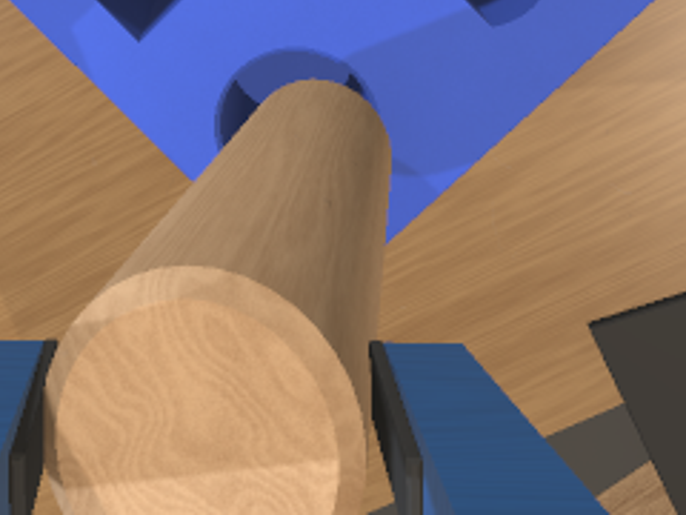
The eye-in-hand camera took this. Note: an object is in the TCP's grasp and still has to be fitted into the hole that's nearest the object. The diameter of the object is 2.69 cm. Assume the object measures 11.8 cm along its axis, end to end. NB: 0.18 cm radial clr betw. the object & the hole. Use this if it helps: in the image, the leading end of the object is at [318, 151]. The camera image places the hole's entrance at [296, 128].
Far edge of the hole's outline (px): [304, 202]
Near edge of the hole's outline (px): [289, 52]
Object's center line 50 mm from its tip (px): [288, 222]

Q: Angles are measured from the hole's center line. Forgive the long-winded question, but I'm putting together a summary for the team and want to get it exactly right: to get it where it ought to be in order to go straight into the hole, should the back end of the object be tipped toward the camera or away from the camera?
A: Away

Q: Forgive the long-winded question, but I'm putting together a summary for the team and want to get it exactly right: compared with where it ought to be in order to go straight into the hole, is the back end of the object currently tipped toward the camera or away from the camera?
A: Toward
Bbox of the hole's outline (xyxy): [220, 53, 374, 202]
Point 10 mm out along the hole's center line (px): [298, 148]
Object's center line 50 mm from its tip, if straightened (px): [336, 292]
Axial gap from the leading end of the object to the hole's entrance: 12 mm

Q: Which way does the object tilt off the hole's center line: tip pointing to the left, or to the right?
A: Right

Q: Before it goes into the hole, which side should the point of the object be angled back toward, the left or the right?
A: It should be angled back toward the left.
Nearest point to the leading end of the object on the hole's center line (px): [298, 151]

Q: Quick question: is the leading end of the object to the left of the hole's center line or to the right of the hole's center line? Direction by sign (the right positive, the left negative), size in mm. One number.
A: 4
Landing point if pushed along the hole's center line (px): [315, 127]
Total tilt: 13 deg
